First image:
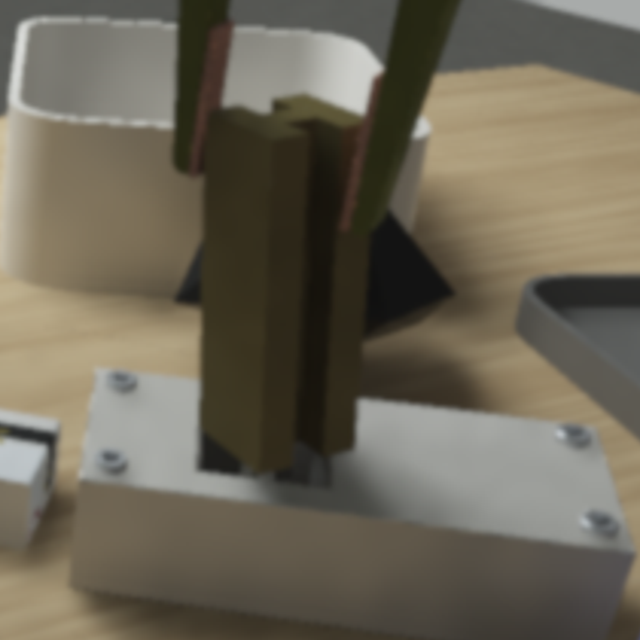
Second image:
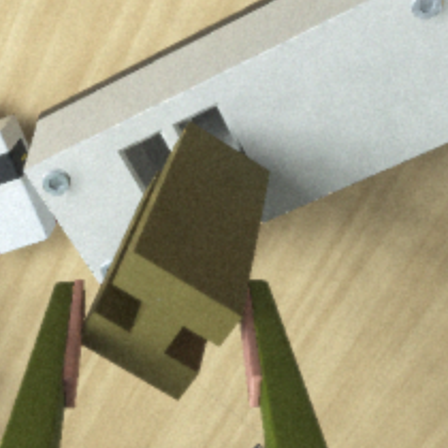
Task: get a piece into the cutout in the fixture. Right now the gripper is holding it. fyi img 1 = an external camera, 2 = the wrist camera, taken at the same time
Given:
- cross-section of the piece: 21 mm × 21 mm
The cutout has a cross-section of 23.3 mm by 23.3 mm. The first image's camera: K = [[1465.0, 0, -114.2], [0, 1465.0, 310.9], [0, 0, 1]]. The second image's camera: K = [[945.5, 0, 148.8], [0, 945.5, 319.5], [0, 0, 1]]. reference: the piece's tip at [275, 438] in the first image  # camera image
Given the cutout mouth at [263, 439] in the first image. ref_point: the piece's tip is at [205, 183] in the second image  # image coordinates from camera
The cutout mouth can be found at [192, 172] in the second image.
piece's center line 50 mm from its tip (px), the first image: [286, 191]
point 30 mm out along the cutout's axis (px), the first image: [285, 309]
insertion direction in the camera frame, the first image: [0.00, 0.84, 0.54]
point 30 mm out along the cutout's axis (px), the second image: [194, 241]
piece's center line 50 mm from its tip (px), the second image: [169, 289]
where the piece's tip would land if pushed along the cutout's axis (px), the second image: [205, 177]
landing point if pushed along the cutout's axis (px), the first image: [273, 448]
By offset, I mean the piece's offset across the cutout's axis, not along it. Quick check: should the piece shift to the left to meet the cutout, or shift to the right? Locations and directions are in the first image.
It should shift to the left.
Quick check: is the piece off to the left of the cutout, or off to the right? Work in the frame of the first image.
It's off to the right.
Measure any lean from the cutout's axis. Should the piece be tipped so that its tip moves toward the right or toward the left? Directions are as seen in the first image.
Its tip should move toward the left.
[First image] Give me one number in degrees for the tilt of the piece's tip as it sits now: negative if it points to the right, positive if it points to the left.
-6.5°
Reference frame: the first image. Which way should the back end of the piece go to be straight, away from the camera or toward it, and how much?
Toward the camera, 7.7 degrees.
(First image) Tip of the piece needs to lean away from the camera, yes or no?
Yes
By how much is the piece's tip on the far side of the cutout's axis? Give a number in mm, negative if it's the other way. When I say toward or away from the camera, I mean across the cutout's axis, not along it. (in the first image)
-2
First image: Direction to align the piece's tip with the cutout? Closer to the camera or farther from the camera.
farther
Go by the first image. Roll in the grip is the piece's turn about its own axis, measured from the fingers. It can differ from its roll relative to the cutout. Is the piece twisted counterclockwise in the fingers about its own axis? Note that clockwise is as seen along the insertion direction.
no
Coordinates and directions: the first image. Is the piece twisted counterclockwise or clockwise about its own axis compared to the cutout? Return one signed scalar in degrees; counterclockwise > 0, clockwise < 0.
32.6
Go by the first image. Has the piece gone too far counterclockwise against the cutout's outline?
Yes
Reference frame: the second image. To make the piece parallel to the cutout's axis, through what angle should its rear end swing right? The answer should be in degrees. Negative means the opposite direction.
8.6
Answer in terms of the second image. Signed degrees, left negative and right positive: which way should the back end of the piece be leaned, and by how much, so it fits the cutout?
+8.6°
